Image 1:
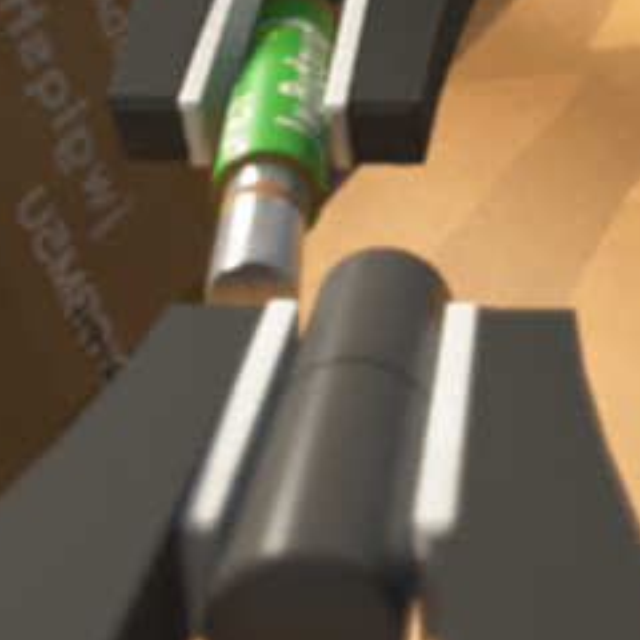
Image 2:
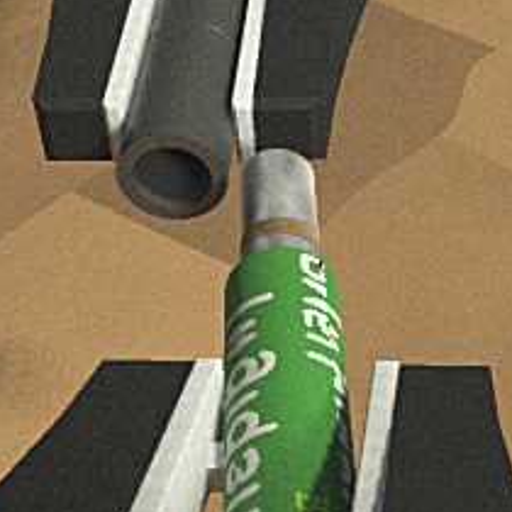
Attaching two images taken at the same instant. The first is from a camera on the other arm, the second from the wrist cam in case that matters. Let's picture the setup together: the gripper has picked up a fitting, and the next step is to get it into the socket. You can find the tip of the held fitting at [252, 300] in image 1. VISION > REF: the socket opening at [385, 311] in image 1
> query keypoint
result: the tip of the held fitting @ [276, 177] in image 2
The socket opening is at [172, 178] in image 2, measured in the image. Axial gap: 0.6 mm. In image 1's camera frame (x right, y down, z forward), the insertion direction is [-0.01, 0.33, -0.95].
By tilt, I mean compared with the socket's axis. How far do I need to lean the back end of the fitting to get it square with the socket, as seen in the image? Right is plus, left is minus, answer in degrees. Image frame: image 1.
8°
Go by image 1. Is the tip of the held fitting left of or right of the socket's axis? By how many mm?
Left, 8 mm
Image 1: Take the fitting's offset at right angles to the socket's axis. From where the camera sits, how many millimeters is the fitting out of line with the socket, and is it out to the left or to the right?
8 mm, to the left
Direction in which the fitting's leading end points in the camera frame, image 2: [-0.13, -0.57, 0.81]
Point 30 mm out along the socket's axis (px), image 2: [113, 463]
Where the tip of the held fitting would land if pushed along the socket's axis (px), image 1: [251, 303]
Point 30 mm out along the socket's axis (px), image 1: [421, 162]
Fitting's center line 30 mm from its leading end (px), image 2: [287, 431]
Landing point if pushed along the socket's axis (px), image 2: [277, 173]
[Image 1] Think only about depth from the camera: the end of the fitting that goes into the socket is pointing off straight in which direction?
Away from the camera
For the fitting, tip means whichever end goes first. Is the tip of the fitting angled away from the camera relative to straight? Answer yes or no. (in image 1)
yes
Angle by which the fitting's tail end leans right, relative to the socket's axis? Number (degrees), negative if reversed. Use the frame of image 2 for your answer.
+5
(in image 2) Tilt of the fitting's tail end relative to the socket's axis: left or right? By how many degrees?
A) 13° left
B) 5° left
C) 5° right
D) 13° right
C
